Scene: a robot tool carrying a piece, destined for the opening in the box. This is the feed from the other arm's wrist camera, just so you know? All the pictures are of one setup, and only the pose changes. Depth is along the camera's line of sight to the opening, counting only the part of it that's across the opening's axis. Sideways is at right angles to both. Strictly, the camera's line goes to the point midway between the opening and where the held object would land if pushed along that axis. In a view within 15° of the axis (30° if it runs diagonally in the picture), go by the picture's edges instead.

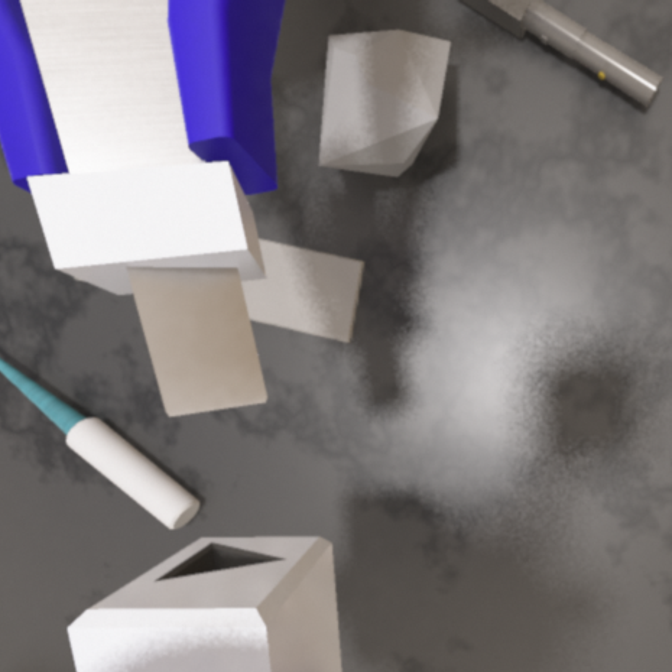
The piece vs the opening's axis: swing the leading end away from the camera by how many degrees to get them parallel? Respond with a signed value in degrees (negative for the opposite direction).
3

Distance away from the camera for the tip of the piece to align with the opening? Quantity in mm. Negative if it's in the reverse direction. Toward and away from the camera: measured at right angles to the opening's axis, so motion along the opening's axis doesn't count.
1.0

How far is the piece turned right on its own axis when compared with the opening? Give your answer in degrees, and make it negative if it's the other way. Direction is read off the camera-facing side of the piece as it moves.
13

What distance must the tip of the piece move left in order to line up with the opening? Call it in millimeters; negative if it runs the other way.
2.1

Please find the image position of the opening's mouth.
(219, 559)

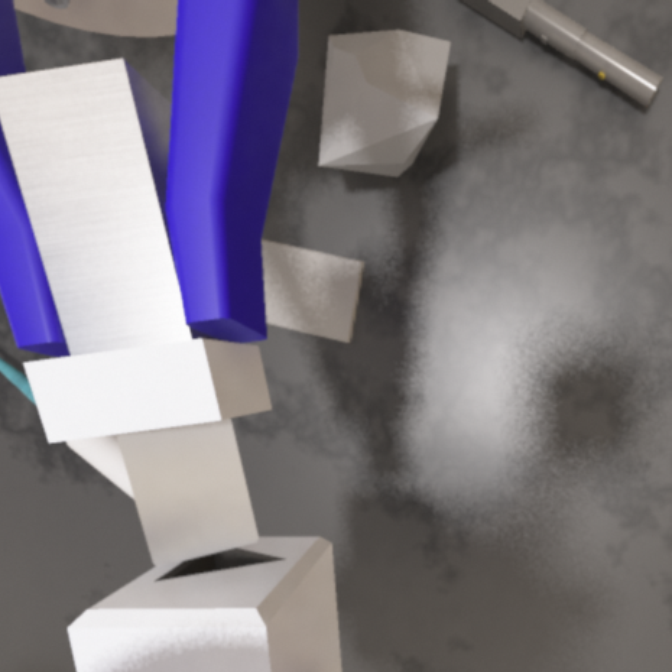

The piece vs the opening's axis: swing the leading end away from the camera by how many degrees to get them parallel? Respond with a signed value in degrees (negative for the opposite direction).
3

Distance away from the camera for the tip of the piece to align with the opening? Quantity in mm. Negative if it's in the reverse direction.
4.2

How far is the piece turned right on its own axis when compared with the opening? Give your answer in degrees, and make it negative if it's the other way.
1

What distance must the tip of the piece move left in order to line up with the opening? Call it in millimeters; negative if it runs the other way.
-2.1

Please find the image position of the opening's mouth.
(219, 559)

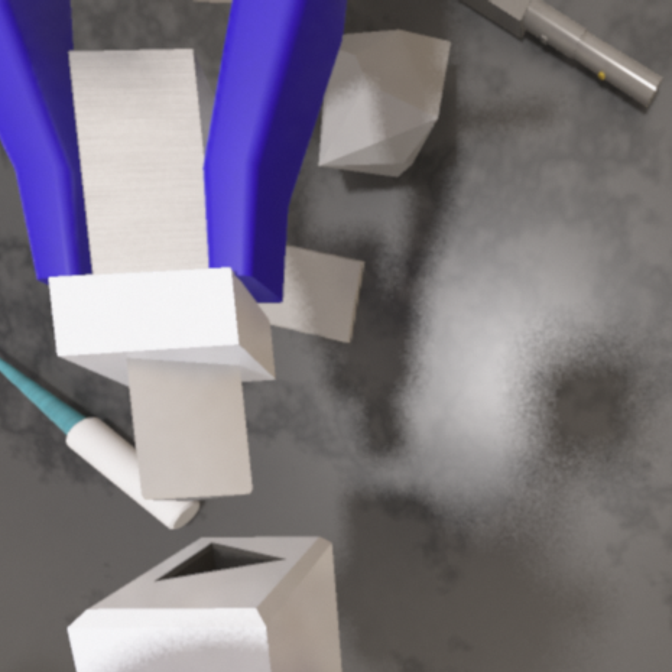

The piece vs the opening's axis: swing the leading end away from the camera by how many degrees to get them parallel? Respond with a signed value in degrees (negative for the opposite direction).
14

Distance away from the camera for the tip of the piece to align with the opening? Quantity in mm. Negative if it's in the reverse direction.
5.1

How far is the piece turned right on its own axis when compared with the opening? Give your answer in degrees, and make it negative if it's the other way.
7

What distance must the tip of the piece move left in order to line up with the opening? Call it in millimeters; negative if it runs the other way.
-2.8

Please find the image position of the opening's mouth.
(219, 559)

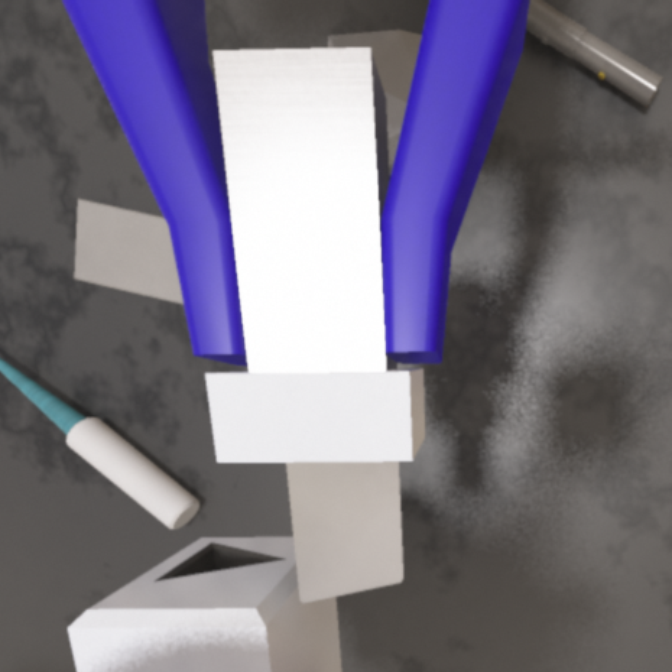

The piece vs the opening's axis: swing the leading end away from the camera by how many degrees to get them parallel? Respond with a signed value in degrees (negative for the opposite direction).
-1

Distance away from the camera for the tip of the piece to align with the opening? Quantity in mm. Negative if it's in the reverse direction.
22.8

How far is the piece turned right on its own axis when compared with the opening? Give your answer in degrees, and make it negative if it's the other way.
0

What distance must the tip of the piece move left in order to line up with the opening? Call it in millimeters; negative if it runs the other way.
21.9

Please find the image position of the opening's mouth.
(219, 559)

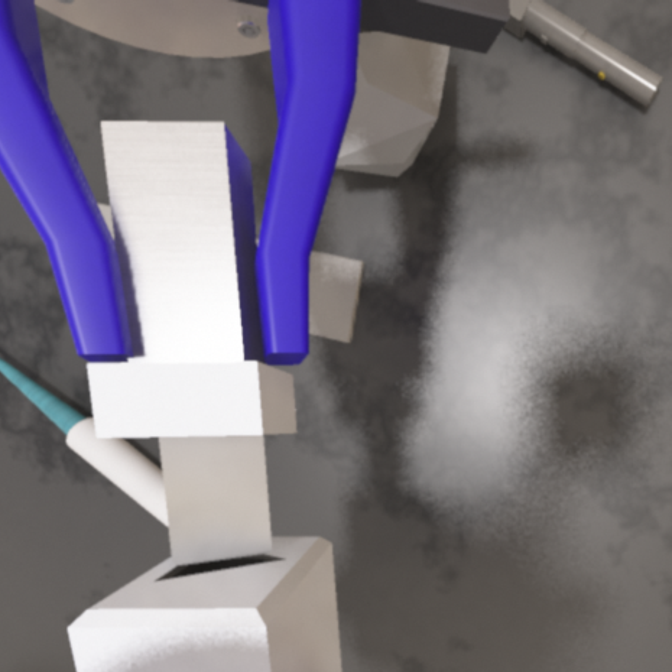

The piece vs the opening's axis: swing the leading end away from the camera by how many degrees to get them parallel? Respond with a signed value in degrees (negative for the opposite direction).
5

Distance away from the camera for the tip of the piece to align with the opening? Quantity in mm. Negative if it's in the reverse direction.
-0.5

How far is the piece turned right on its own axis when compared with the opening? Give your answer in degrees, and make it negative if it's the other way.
4

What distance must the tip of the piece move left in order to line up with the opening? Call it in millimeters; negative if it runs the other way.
0.2

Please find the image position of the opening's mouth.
(219, 559)

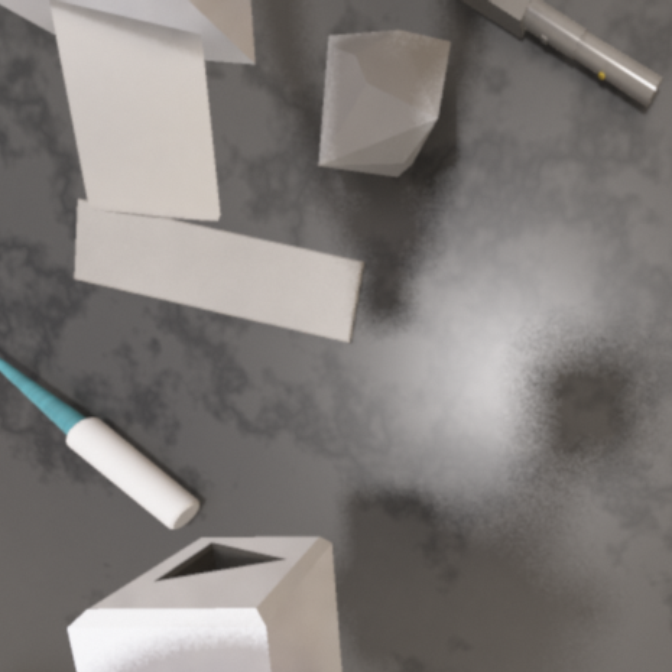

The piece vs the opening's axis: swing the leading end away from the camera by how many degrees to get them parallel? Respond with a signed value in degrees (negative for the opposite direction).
-11

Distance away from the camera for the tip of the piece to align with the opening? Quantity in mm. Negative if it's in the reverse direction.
5.2

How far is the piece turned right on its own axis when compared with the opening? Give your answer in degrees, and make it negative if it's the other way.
1

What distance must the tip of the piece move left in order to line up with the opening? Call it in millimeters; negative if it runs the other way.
-2.6

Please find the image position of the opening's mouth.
(219, 559)

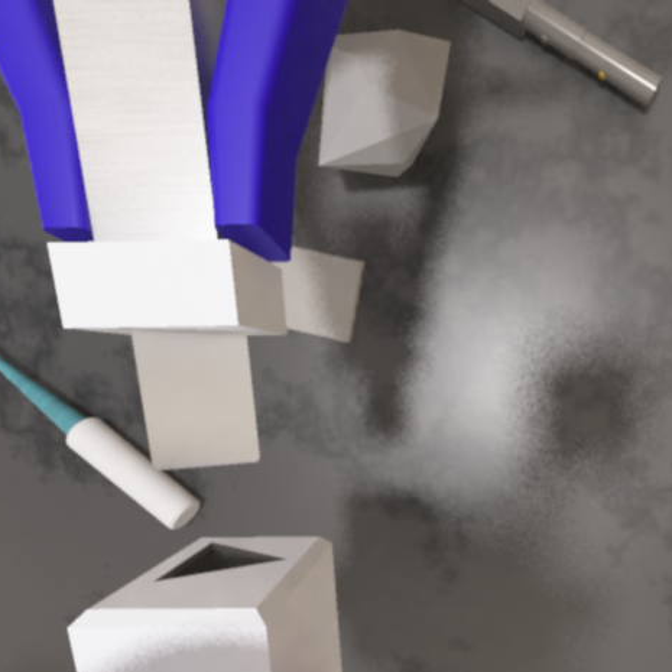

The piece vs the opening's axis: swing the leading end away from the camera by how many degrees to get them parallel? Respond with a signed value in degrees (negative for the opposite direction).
0

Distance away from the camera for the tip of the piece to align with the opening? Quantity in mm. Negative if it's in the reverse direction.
0.0

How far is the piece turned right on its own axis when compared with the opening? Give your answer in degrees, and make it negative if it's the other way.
0

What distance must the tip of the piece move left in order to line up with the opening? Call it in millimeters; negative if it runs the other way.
0.0

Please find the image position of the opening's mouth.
(219, 559)

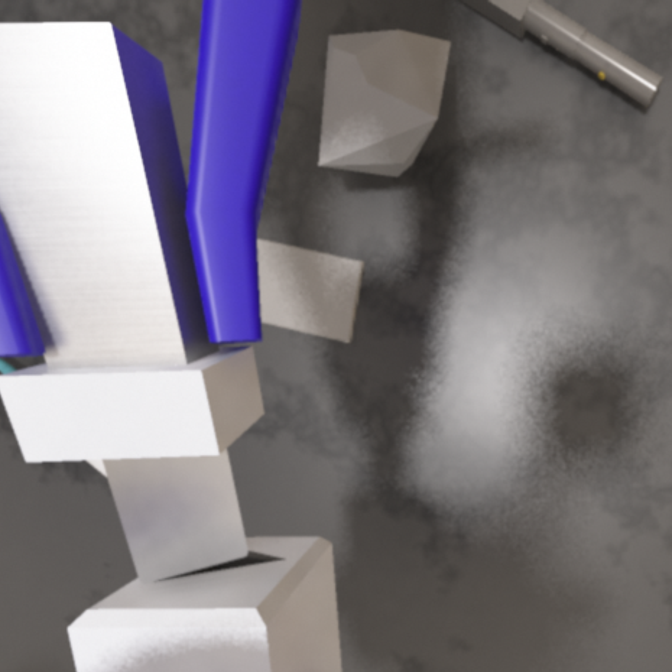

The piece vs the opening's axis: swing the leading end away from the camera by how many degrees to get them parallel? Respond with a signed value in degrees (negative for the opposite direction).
-9

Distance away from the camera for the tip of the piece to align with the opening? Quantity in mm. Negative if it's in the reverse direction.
6.4

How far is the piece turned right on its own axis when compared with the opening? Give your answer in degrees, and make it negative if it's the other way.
3

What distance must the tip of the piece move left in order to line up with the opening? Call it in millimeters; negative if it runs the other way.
-4.7

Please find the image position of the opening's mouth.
(219, 559)
